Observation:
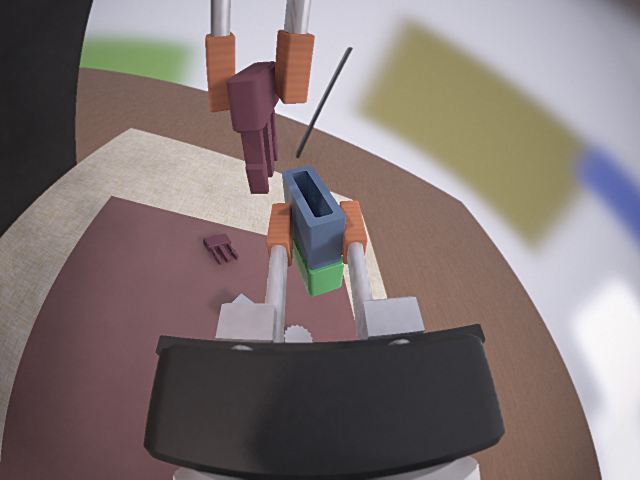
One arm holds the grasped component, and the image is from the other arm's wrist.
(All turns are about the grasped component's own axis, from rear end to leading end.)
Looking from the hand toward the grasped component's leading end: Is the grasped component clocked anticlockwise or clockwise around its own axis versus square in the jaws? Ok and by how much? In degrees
Clockwise, 22°
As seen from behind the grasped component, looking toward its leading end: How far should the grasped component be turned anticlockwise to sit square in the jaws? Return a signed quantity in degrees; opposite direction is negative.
22
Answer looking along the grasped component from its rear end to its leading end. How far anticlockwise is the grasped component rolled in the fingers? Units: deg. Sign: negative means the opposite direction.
-22
